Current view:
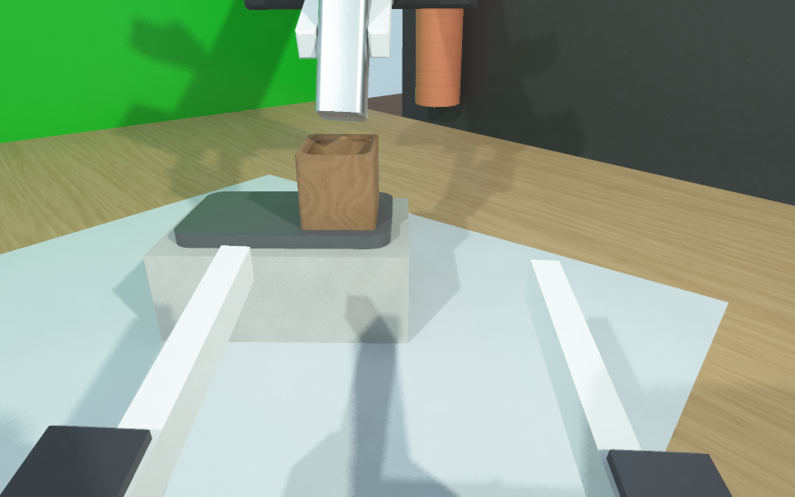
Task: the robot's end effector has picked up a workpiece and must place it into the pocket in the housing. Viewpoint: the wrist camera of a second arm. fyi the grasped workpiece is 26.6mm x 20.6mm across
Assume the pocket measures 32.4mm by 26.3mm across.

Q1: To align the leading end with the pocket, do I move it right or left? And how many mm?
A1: 1.8 mm left

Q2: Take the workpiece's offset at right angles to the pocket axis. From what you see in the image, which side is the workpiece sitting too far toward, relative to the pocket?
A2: The right

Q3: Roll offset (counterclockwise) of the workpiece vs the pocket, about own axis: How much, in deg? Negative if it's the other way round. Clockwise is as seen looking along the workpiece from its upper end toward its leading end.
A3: 0.0

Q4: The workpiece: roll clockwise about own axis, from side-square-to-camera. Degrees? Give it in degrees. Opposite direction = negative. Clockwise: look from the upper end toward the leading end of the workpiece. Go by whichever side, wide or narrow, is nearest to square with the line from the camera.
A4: +6.5

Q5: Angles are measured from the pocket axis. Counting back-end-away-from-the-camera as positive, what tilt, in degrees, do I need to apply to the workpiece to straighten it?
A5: -18.0 degrees

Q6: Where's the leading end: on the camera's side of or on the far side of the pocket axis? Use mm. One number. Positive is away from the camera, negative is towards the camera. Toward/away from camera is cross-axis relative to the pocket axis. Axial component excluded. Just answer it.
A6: +3.7

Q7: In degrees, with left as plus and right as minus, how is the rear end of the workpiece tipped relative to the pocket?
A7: -4.7°

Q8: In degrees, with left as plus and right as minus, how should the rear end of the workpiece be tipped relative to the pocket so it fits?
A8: +4.7°

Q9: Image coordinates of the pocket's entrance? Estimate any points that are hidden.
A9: (339, 144)

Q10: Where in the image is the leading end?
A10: (342, 117)

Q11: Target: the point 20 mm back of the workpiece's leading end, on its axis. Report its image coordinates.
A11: (343, 70)

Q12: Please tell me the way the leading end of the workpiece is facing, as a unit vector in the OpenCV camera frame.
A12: [-0.05, 0.99, 0.12]

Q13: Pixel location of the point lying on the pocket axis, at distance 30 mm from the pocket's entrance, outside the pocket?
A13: (335, 73)

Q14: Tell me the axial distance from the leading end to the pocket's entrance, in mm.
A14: 10.8

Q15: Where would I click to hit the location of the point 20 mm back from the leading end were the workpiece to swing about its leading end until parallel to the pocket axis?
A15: (339, 69)

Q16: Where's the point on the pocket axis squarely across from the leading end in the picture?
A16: (338, 119)

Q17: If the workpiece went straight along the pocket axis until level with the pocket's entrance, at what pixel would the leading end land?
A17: (343, 141)
